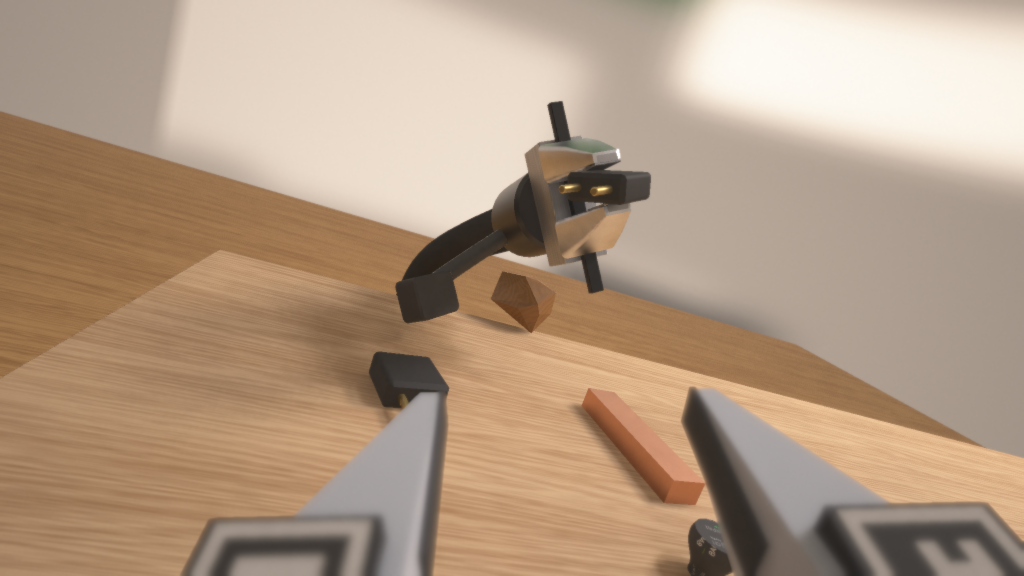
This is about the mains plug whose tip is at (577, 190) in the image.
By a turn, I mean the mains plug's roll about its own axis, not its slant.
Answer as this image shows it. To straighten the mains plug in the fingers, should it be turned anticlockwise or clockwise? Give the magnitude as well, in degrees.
anticlockwise, 18.5°
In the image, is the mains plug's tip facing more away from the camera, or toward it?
toward
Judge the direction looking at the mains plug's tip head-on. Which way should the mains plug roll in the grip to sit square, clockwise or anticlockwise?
anticlockwise
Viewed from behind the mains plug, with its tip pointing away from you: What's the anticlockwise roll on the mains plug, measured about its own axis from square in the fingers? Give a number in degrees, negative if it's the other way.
18.5
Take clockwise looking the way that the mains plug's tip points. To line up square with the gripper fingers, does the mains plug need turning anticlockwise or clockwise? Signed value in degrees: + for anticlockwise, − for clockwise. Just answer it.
-18.5
